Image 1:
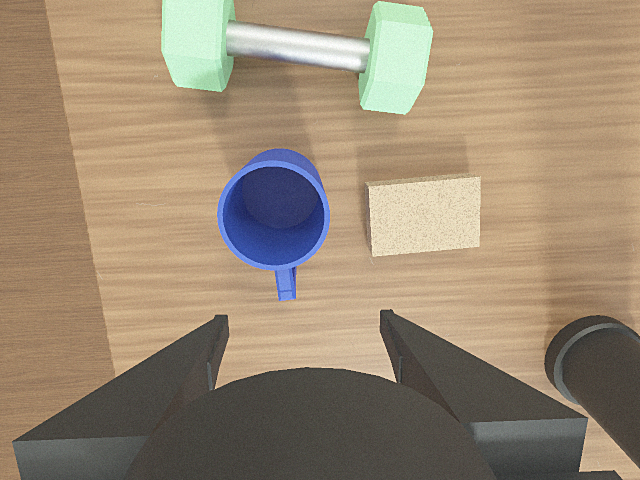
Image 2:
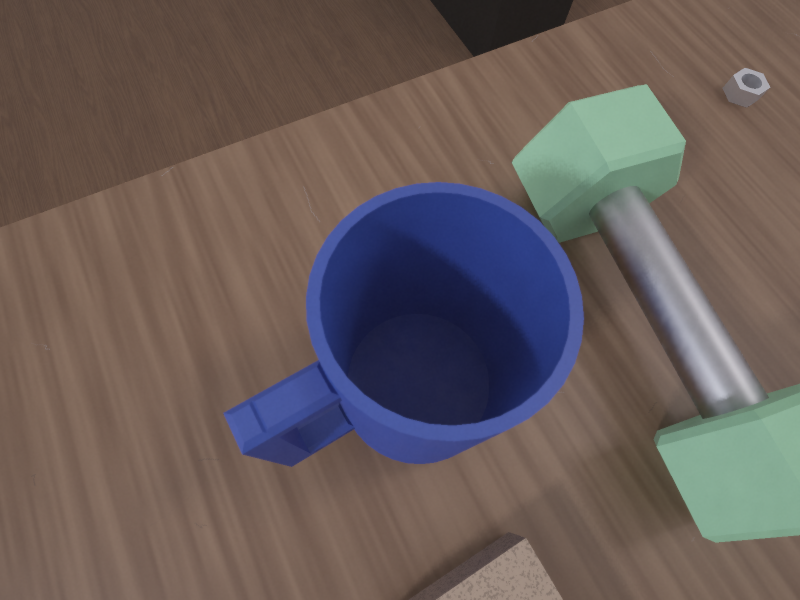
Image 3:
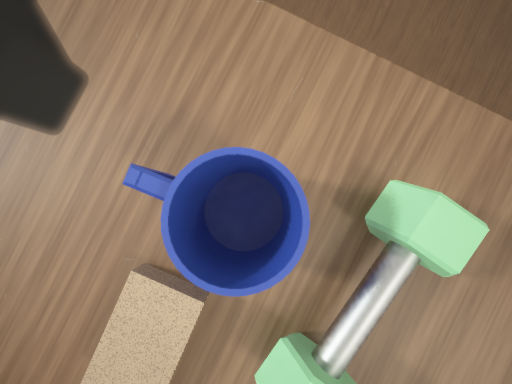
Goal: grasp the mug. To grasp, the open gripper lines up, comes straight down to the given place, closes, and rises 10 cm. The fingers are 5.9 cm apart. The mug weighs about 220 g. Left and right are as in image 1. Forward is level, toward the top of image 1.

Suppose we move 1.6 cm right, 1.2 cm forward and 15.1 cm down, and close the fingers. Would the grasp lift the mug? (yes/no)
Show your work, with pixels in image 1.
Open fingertips: (283, 212) and (366, 210)
Their height above the table: 7.0 cm
Way in: clear.
The fingers overlap it by 3.3 cm from their tips.
Width at the pads: 0.5 cm
Once gripped, the pads press on it about 5° from head-on.
Weight: about 220 g
Center of mass: (279, 208), 3.3 cm horizontally from the middle of where it's gripped
The pads can hold that.
Answer: yes
